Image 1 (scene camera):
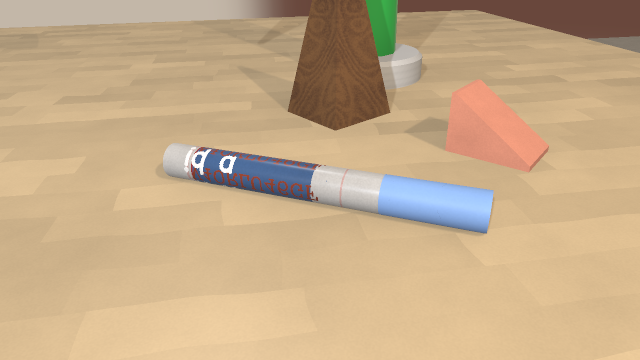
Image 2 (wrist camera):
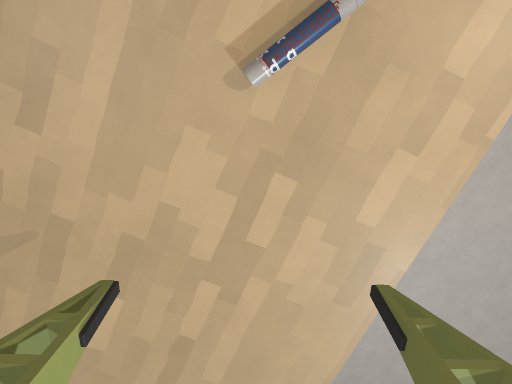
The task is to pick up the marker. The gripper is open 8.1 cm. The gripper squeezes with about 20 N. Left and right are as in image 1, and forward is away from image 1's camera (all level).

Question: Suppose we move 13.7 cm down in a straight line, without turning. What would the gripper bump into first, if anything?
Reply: Nothing
